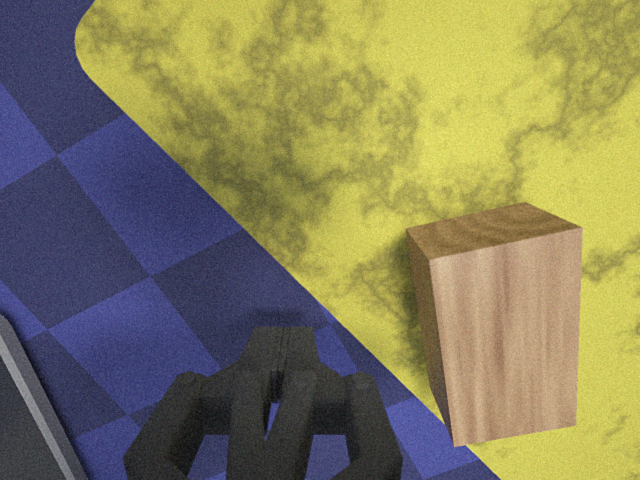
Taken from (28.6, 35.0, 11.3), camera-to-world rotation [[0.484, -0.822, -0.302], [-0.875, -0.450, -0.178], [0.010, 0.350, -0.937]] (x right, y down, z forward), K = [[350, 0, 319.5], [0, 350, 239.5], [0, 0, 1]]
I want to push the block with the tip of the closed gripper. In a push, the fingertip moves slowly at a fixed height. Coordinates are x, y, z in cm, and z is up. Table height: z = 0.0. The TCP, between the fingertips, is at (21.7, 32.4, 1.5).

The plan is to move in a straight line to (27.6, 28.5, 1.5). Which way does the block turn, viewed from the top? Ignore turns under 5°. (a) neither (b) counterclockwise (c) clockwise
c

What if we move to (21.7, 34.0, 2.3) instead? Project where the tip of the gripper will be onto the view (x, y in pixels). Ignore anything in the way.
(236, 338)

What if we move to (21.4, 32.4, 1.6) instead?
(280, 349)

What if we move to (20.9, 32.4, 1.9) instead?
(273, 365)

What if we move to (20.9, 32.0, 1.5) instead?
(283, 363)
